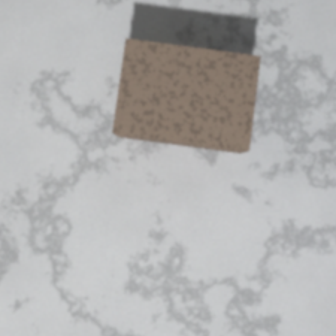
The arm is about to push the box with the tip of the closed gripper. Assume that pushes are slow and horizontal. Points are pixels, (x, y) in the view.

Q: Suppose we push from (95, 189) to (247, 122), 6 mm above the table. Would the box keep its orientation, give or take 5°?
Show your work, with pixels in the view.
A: In the view, it goes mostly right.
The center of mass is at (186, 99).
The push's line passes below the center of mass.
Pushing right, below the center of mass, turns it counterclockwise.
Answer: No.
